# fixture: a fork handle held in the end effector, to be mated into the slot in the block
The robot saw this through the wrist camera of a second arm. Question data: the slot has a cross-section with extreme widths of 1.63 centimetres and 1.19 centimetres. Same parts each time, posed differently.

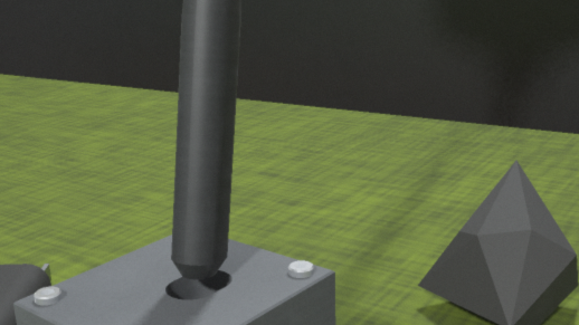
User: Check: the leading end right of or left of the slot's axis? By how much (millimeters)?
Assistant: 0 mm
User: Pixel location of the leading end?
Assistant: [198, 274]

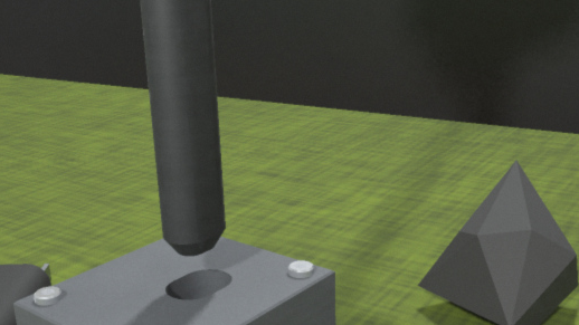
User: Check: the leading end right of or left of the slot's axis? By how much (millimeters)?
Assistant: 0 mm
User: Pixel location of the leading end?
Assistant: [196, 248]
